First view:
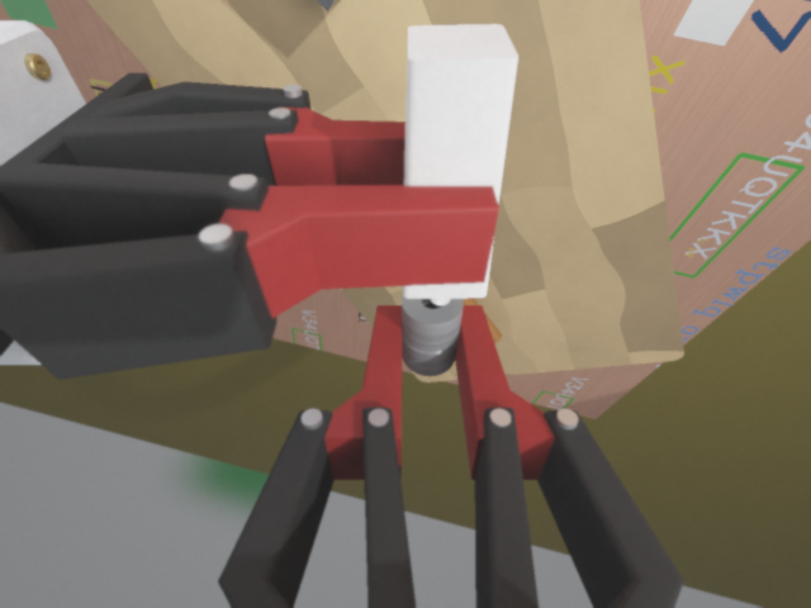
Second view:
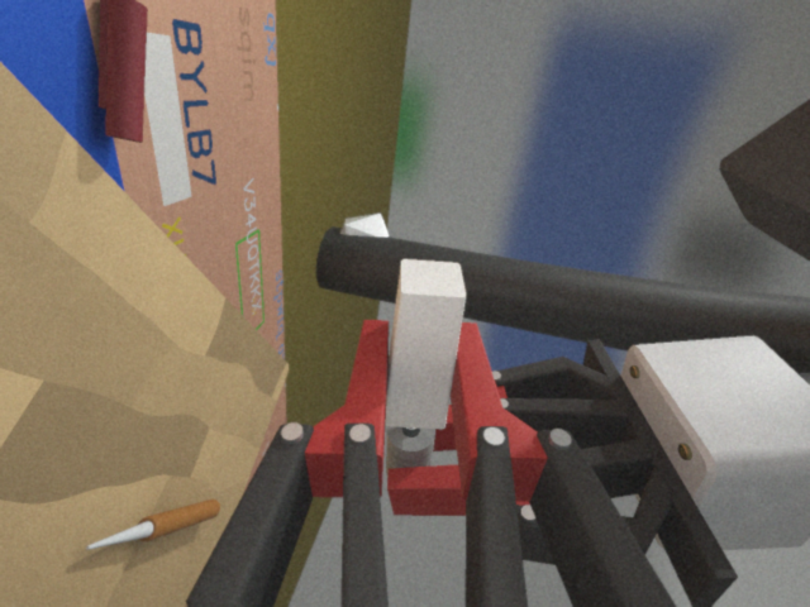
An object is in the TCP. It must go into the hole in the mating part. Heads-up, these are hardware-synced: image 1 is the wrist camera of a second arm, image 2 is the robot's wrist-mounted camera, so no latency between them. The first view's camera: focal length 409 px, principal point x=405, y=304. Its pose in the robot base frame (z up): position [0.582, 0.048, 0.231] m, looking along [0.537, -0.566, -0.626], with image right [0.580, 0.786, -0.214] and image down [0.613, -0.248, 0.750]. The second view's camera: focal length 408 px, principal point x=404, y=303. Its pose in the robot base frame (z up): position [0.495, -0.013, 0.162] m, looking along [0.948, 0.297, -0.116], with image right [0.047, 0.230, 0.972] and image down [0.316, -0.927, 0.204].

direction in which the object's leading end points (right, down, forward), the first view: [0.02, 0.65, 0.76]
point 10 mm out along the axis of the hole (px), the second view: x=412, y=411
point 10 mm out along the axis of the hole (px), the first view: x=434, y=274
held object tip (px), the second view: x=411, y=423
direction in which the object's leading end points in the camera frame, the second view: [-0.08, 0.80, 0.60]
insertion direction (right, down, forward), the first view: [0.00, 0.69, 0.73]

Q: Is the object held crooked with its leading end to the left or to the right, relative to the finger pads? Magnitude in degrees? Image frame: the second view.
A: 3° left
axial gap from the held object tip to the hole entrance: 1 mm

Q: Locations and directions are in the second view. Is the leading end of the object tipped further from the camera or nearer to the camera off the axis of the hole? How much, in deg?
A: 1° further

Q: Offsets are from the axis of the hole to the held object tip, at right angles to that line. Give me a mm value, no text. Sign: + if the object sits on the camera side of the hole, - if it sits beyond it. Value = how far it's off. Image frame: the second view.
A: -2

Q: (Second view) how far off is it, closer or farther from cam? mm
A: farther, 2 mm

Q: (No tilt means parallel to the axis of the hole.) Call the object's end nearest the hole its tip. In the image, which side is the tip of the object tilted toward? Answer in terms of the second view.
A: Left
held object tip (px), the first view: x=440, y=297
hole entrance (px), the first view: x=432, y=300
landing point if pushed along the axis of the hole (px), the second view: x=410, y=425
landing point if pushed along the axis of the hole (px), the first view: x=440, y=300
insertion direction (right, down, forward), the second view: [-0.04, 0.81, 0.59]
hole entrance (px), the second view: x=411, y=429
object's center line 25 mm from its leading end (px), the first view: x=445, y=227
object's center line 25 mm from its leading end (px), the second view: x=417, y=375

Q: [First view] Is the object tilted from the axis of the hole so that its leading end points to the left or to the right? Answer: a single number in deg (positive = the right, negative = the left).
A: 1

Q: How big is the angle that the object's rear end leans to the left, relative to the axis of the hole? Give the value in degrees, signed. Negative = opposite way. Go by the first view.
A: 1
